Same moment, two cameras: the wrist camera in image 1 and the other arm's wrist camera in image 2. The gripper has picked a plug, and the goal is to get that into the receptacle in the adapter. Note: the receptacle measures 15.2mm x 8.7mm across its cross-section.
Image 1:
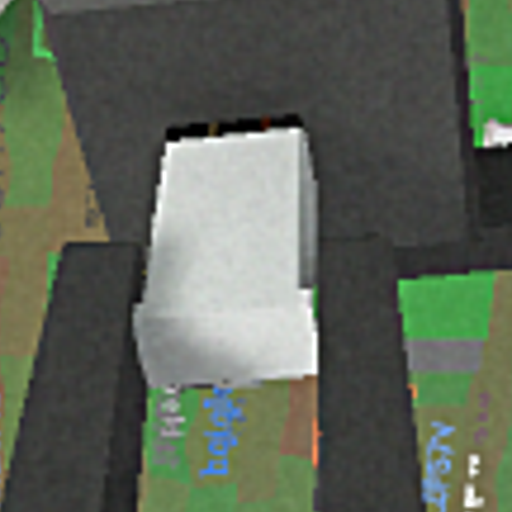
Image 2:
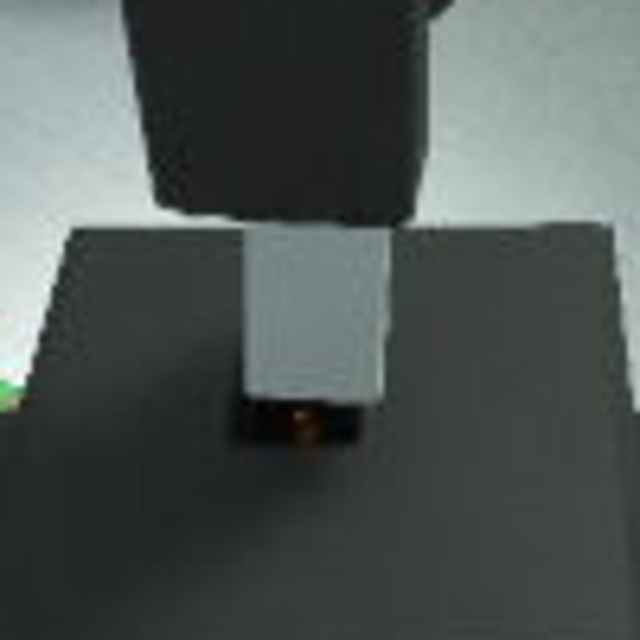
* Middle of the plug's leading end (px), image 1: (241, 165)
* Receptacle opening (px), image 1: (238, 150)
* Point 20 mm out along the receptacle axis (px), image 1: (231, 279)
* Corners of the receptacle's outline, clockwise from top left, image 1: (163, 126), (300, 113), (311, 172), (178, 185)
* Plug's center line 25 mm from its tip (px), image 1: (229, 324)
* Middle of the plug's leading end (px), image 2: (319, 326)
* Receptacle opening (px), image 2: (300, 370)
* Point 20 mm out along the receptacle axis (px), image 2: (278, 126)
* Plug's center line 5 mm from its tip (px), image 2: (320, 267)
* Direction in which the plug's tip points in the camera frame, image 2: [-0.08, 0.89, 0.45]
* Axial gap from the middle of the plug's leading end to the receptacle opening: 4.5 mm
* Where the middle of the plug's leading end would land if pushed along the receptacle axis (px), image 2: (323, 377)
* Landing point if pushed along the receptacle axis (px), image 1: (242, 138)
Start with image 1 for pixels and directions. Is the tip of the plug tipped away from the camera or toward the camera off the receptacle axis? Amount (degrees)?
Away, 5 degrees
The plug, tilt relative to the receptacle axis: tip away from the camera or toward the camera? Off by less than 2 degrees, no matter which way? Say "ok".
Away
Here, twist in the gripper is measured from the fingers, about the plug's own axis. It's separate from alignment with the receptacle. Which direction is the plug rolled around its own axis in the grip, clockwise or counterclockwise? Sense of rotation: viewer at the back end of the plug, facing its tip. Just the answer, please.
Counterclockwise
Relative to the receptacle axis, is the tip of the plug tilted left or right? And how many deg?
Right, 1 degree
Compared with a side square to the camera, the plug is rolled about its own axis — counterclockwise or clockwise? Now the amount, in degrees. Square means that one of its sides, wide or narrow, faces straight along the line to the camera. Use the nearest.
Counterclockwise, 13 degrees
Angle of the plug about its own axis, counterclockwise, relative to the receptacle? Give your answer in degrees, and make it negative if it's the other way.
+1
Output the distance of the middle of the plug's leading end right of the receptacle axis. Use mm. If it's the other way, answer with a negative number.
+0.4
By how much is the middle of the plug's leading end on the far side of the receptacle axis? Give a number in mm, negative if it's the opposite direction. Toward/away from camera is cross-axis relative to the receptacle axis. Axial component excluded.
-1.7
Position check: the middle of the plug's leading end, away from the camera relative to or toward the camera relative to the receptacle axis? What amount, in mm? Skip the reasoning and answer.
Toward, 1.7 mm
